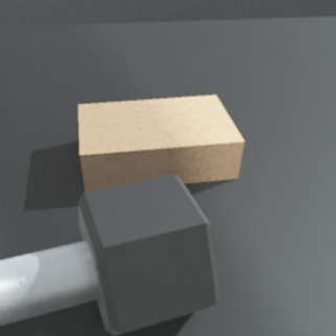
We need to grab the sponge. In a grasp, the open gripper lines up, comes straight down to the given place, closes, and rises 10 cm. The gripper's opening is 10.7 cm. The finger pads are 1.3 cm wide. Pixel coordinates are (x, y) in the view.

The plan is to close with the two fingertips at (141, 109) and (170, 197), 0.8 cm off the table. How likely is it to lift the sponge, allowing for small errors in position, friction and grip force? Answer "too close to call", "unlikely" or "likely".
likely
